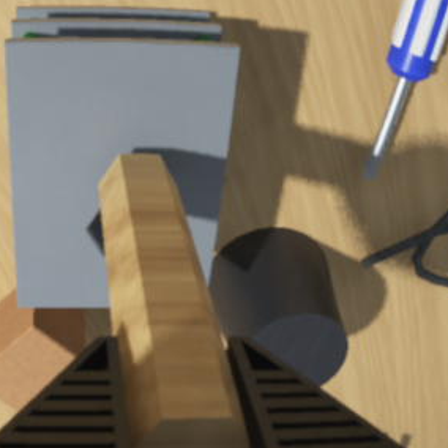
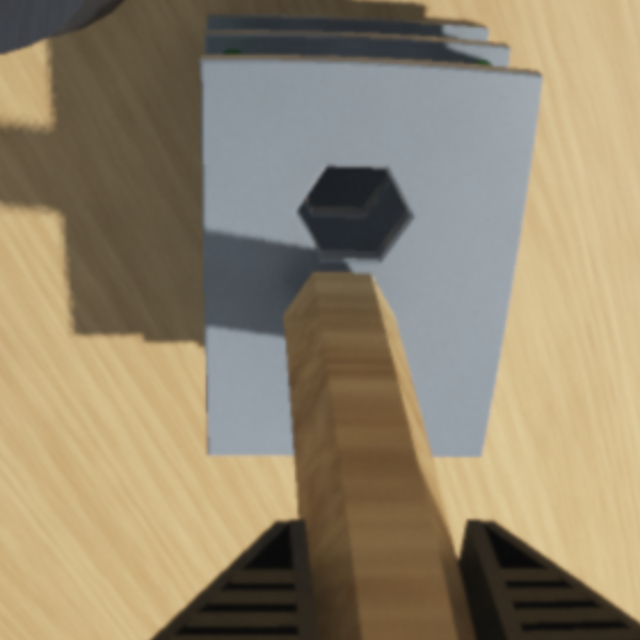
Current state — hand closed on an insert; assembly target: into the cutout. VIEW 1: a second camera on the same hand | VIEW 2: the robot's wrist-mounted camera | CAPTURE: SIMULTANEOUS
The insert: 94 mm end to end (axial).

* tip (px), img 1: [137, 184]
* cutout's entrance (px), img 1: [124, 229]
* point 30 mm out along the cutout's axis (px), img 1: [132, 290]
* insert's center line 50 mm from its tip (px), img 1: [159, 293]
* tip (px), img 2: [339, 315]
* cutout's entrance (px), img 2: [353, 215]
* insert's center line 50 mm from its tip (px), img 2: [367, 479]
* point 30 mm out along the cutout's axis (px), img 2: [373, 286]
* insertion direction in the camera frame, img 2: [0.00, -0.65, 0.76]
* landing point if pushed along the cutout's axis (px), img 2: [336, 300]
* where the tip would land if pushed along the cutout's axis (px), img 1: [135, 174]
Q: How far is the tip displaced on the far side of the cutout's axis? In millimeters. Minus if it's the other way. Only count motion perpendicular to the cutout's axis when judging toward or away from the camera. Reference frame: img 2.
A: 17.0
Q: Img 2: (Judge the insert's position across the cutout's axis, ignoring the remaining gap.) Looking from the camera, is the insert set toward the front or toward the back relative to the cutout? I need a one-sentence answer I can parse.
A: It is set toward the back.
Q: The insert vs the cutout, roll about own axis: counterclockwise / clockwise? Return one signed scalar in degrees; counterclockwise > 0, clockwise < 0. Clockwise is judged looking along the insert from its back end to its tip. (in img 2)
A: 0
